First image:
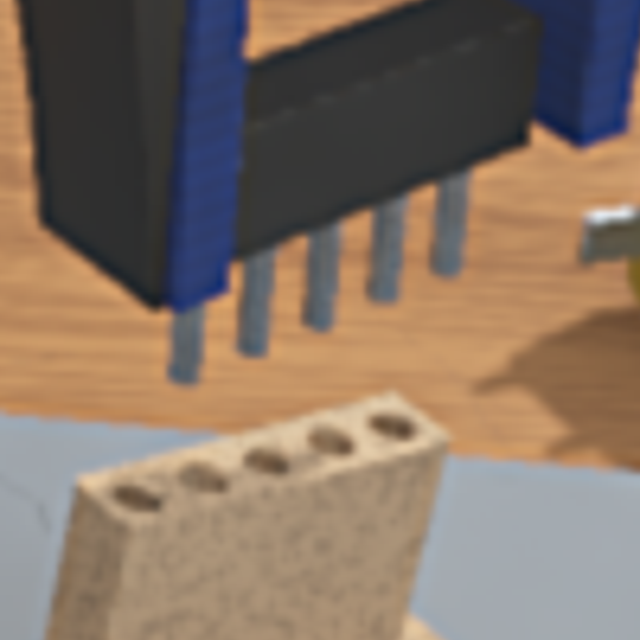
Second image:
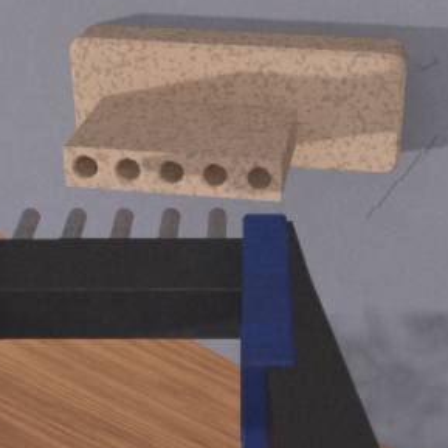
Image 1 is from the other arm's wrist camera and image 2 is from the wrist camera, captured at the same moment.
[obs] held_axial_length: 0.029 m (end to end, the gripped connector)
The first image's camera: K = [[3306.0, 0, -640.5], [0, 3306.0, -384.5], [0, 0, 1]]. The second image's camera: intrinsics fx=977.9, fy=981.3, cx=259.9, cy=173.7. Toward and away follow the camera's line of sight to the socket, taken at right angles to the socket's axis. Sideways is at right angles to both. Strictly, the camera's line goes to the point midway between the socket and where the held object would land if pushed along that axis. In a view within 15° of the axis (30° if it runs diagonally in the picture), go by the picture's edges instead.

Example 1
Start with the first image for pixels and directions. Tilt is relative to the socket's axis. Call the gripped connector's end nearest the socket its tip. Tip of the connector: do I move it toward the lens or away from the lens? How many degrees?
Toward the lens, 6.2°

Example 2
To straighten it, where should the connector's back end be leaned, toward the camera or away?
It should be leaned away from the camera.

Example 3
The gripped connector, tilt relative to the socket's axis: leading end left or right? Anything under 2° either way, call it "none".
right

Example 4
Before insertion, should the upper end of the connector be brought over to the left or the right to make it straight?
right

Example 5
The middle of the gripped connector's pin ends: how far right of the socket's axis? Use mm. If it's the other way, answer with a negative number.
2

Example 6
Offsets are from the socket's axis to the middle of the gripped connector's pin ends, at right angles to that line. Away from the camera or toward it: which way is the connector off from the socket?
away
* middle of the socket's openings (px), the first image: (267, 458)
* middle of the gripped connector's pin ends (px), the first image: (317, 322)
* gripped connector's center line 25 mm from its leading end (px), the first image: (336, 95)
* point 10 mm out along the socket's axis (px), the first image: (288, 368)
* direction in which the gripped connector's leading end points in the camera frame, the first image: [0.05, 0.91, 0.41]
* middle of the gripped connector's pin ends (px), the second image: (124, 215)
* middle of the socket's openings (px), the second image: (171, 173)
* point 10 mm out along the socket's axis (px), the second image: (158, 199)
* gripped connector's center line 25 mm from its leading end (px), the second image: (104, 299)
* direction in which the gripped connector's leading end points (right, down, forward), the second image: [-0.01, -0.46, 0.89]
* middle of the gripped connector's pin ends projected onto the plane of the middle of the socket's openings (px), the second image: (142, 183)
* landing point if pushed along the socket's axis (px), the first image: (292, 432)

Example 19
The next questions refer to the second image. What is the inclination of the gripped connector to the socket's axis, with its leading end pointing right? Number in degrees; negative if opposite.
-8.2

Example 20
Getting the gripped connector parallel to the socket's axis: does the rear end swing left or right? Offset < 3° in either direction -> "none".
left
